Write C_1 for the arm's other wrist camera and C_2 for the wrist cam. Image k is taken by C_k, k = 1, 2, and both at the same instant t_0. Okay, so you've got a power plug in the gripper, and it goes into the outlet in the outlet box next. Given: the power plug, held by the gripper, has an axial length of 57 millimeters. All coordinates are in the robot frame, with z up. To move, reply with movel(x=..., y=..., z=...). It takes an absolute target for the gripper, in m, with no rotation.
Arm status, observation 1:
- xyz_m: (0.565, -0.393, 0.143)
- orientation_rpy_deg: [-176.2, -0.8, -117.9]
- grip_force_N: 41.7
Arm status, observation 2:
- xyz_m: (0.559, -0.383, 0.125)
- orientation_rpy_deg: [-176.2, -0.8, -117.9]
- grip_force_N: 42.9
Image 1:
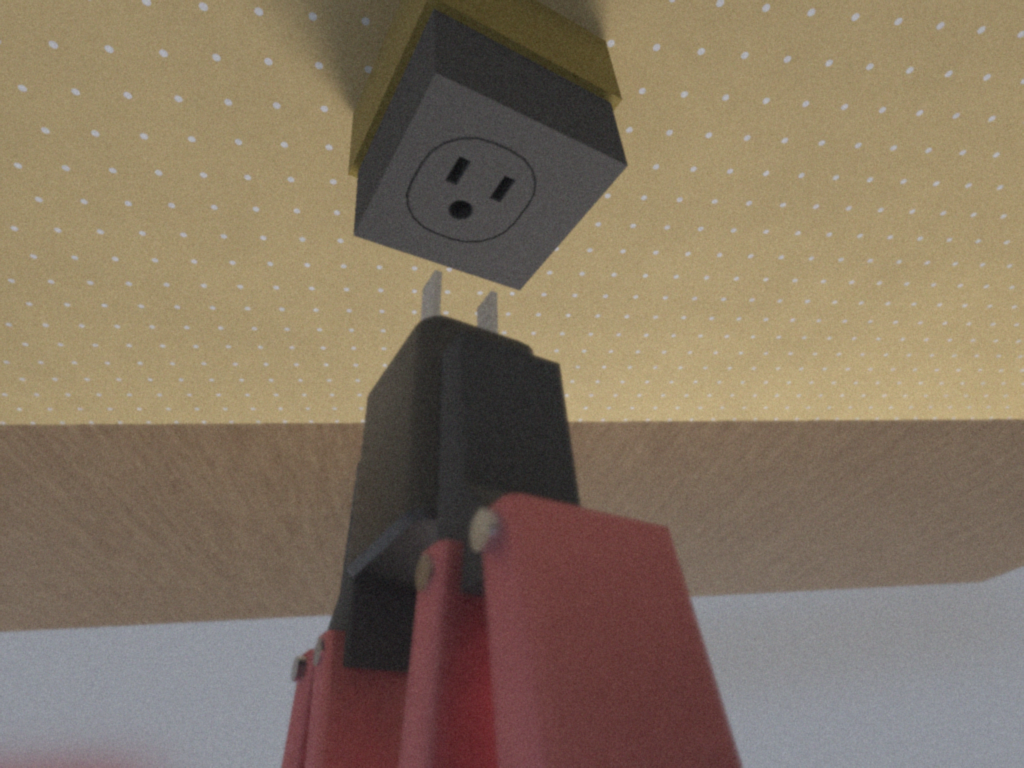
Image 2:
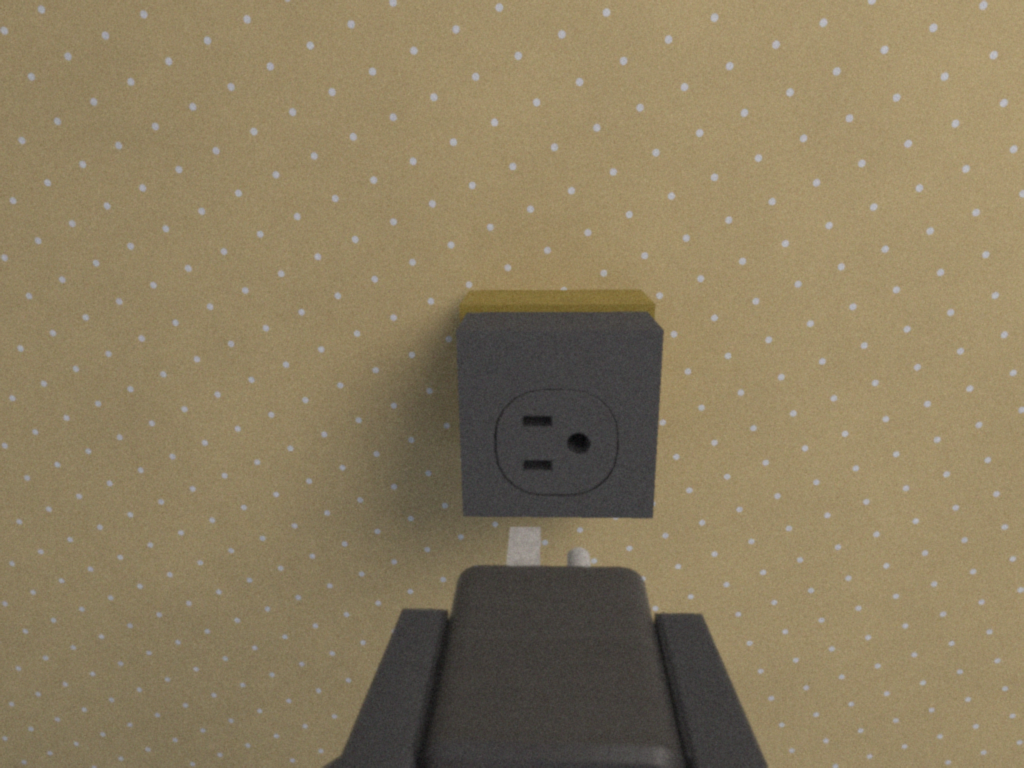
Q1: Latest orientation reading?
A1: [-176.2, -0.8, -117.9]
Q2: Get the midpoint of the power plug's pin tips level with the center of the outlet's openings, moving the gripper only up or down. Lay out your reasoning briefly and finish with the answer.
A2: Now at (0.559, -0.383, 0.125)
Move by (0.000, 0.000, -0.041)
x: 0.559 + 0.000 = 0.559
y: -0.383 + 0.000 = -0.383
z: 0.125 - 0.041 = 0.084
So: movel(x=0.559, y=-0.383, z=0.084)
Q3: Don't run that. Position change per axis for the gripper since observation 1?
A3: (-0.006, 0.010, -0.018)
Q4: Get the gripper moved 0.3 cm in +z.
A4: movel(x=0.559, y=-0.383, z=0.128)
